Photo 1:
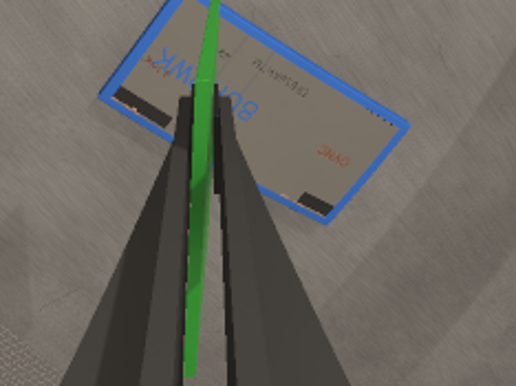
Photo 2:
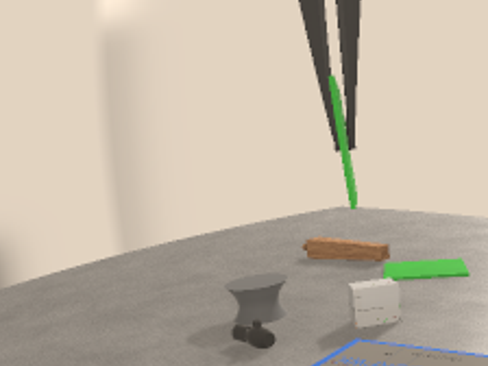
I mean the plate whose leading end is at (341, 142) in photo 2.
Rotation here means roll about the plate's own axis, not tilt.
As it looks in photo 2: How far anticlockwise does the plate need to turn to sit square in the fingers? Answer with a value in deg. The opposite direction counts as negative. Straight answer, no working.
-3
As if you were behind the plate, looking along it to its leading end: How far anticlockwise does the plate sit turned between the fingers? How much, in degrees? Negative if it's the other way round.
-3
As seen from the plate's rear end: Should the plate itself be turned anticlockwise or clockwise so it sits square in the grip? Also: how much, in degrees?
3 deg anticlockwise
